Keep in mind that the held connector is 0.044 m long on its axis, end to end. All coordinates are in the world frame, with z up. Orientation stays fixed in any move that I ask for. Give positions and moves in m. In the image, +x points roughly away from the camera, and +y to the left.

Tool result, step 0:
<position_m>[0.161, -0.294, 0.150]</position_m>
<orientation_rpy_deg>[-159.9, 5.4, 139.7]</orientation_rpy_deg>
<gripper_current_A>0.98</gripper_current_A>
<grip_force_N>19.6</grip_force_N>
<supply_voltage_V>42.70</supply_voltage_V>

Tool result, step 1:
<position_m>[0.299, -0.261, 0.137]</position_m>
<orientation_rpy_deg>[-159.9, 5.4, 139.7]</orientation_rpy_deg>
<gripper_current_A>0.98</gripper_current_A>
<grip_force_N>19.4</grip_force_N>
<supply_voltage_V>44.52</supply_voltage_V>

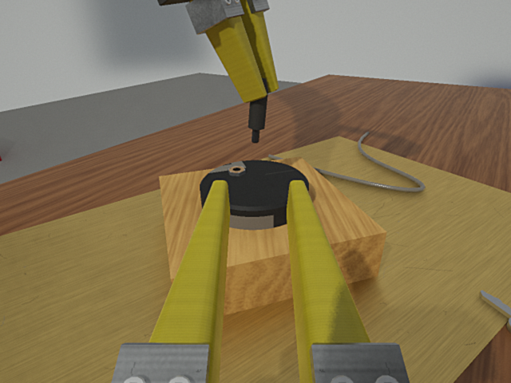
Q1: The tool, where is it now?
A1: [0.299, -0.261, 0.137]
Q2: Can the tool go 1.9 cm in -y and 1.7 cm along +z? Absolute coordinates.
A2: [0.299, -0.280, 0.154]
